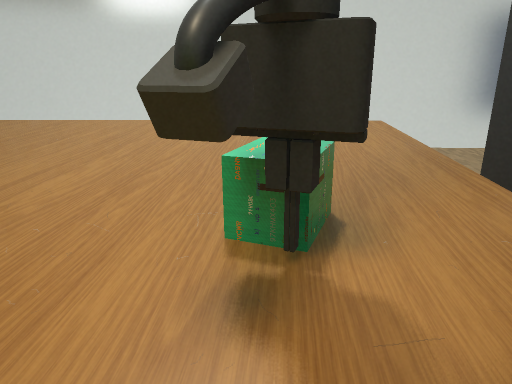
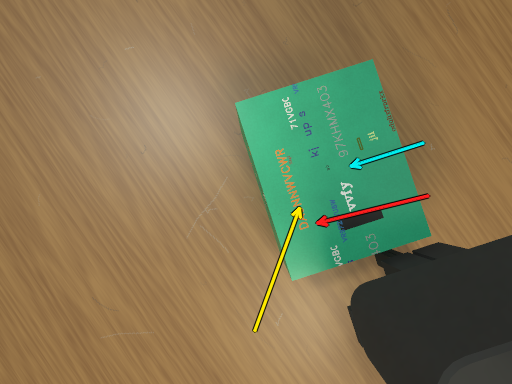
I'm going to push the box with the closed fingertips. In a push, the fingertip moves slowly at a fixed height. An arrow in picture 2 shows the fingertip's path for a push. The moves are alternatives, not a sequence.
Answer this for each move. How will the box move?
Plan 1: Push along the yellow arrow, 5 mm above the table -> It slides along with almost no turn.
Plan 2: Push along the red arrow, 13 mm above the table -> It slides, and turns clockwise by about 40° (seen from above).
